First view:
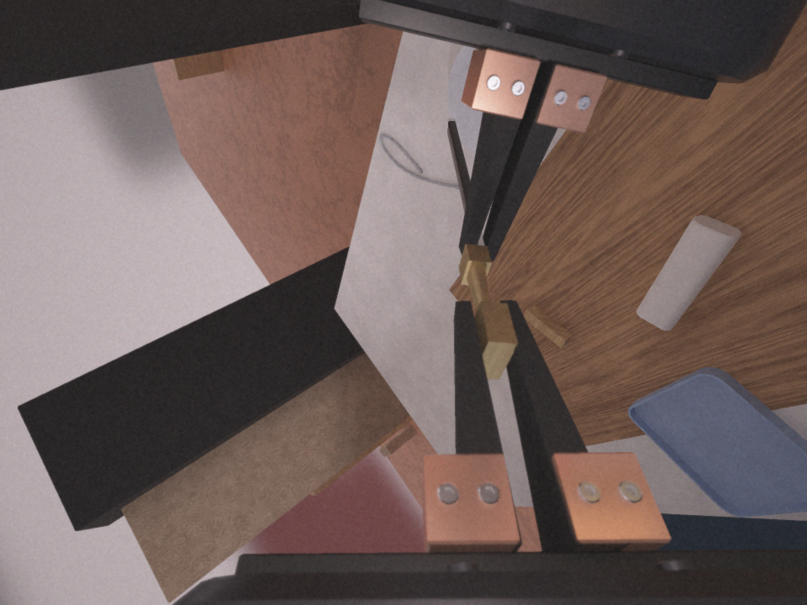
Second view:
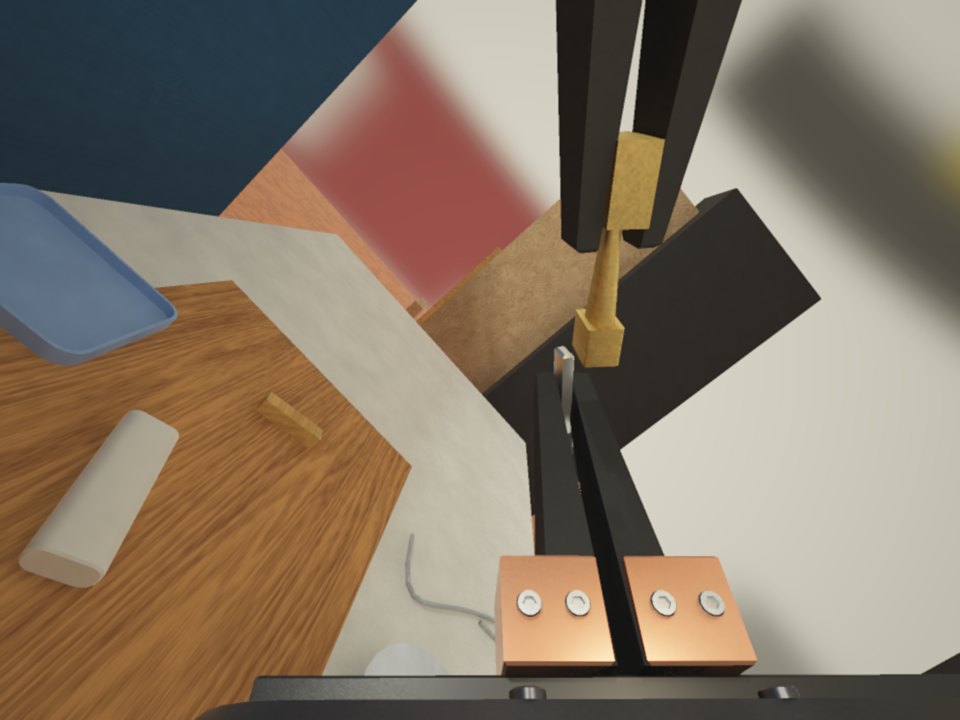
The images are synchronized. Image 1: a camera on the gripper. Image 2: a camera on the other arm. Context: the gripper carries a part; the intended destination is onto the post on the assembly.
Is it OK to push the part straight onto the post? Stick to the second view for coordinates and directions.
Not yet. Swing the part's rear end 3.3 degrees left and 3.6 degrees farther from the camera, pivoting on its leading end. Twist it 8.5 degrees counterclockwise, as seen from its rear end. Move the part 7.5 mm left and 3.6 mm farther from the camera. Then push it straight on.
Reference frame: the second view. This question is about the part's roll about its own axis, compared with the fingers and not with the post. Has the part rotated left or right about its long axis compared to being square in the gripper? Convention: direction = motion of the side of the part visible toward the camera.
Left
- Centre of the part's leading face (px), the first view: (472, 256)
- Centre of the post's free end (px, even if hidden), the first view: (484, 267)
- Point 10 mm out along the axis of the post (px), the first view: (488, 285)
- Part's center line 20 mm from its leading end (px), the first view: (479, 292)
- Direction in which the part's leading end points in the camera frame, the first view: [0.00, -0.71, 0.70]
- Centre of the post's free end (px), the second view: (564, 350)
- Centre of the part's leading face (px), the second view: (594, 355)
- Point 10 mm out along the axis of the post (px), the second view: (565, 314)
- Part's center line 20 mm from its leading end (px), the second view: (604, 278)
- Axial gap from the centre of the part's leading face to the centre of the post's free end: 0.7 mm
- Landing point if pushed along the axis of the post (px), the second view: (594, 357)
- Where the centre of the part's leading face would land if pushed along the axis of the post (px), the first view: (472, 255)
